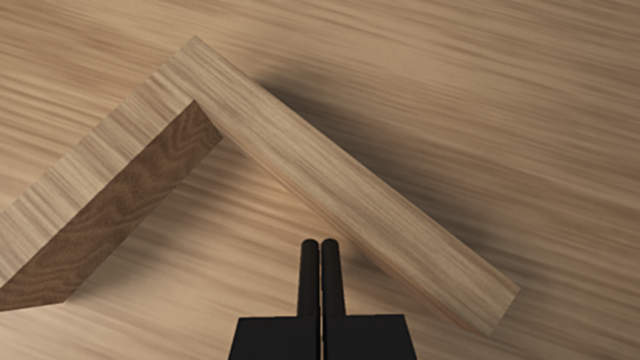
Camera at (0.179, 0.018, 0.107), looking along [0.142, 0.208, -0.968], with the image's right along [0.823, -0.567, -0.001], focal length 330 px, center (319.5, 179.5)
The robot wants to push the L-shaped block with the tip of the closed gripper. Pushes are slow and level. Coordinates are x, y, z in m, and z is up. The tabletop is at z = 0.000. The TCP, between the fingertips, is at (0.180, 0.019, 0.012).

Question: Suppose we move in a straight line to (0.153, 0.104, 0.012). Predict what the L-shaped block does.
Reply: It slides along with almost no turn.

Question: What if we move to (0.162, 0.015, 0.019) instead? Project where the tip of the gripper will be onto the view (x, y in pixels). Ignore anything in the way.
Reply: (268, 314)
